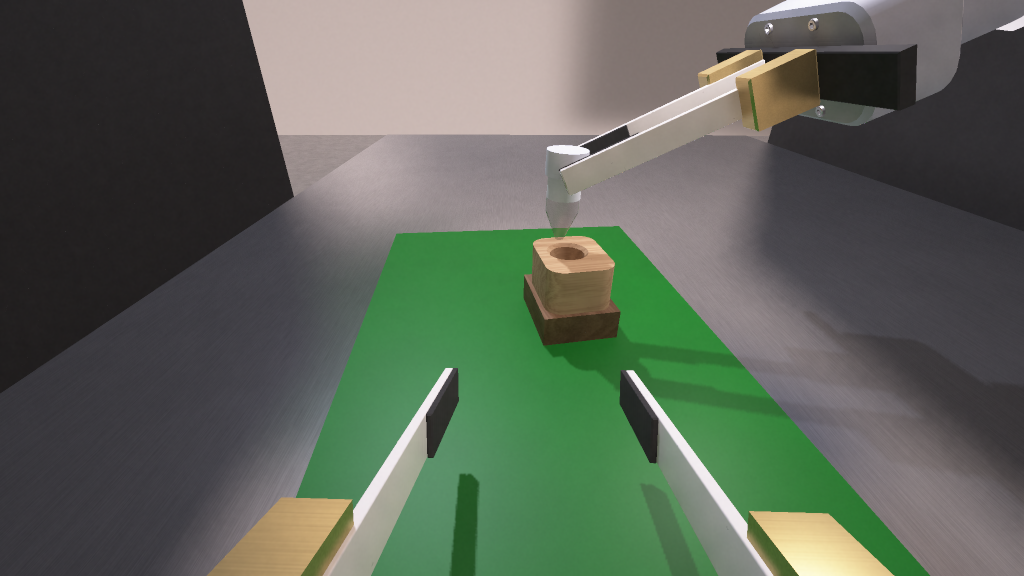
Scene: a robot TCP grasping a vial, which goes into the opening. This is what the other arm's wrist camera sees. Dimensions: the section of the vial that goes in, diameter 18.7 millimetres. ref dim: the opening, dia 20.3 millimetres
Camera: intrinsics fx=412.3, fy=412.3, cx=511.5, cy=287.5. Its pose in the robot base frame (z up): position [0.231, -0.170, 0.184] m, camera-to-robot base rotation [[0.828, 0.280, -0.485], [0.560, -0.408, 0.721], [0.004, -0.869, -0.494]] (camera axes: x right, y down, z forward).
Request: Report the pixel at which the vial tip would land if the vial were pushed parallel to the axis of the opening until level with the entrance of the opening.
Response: (558, 248)
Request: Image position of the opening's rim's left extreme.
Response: (550, 250)
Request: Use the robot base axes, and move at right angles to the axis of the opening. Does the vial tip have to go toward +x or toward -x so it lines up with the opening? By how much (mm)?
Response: 6.3 mm +x
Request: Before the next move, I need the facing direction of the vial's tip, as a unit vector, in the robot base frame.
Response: [-0.03, -0.01, -1.00]
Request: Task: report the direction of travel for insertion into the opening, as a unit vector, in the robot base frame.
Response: [0.00, 0.00, -1.00]
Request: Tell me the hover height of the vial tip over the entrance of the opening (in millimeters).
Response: 6.3
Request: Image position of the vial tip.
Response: (558, 238)
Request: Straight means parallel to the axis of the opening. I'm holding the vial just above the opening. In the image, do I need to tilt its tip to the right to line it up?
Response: Yes
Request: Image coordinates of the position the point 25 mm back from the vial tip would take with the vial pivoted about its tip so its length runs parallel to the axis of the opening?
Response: (561, 196)
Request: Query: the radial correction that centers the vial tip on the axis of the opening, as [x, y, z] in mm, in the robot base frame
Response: [6.3, -0.5, 0.0]
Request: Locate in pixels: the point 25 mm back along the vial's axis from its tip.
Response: (563, 196)
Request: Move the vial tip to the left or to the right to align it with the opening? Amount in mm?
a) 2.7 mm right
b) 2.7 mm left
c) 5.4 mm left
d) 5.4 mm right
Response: d
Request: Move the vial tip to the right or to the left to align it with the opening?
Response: Right
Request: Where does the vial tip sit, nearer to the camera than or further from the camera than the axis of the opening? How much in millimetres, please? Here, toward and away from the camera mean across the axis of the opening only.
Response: 3.3 mm further
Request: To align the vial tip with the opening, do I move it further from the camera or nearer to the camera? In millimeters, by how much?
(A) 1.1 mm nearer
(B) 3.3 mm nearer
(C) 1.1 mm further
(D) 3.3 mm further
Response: B
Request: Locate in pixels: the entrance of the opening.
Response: (567, 251)
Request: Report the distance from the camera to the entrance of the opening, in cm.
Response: 24.4 cm
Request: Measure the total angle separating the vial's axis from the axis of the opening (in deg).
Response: 2
